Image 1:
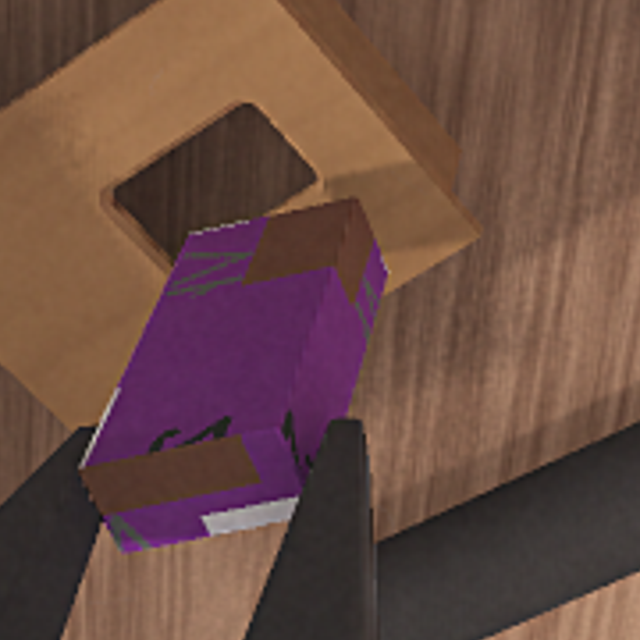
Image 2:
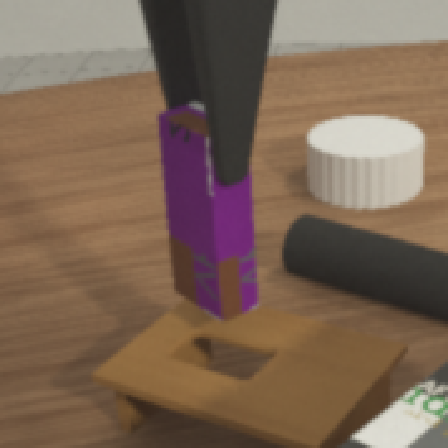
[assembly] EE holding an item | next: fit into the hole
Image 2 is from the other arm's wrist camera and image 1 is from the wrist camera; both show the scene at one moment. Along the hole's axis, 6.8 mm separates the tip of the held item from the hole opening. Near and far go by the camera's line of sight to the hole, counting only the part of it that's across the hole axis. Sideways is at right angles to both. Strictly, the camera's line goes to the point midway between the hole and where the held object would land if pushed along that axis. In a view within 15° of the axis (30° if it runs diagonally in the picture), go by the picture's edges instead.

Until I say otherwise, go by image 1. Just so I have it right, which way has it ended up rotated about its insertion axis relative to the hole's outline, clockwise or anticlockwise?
Clockwise

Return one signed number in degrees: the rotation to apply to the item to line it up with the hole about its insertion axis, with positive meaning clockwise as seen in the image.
-20

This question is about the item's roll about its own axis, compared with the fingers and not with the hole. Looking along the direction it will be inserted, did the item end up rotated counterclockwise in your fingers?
Yes

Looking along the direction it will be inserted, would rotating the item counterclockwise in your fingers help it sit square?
No

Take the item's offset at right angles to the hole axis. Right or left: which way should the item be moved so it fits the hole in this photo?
left

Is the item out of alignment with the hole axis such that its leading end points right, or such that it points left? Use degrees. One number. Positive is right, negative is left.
0

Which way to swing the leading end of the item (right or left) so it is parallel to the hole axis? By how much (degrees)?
0 deg

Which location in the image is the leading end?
(289, 253)

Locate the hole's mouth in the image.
(211, 191)

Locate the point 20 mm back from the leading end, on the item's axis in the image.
(245, 367)

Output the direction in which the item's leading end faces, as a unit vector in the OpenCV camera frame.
[-0.01, -0.53, 0.85]

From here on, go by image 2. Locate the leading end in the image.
(215, 299)

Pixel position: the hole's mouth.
(220, 352)

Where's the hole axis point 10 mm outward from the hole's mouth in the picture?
(216, 308)

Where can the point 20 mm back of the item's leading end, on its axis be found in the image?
(208, 208)

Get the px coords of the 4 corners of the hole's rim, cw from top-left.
(165, 354), (197, 327), (276, 350), (246, 379)

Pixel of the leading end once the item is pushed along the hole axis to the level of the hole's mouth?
(218, 328)

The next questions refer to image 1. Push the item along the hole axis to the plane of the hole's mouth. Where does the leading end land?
(302, 218)

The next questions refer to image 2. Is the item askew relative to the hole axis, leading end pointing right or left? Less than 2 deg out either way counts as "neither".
neither
